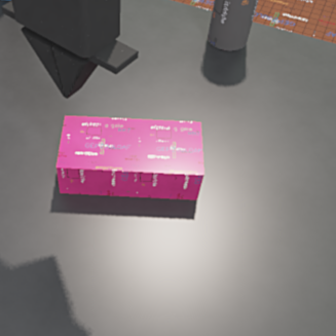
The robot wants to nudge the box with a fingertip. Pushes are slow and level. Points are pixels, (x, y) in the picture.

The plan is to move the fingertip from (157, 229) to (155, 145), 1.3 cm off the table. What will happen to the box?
It slides, and turns counterclockwise by about 50° (seen from above).
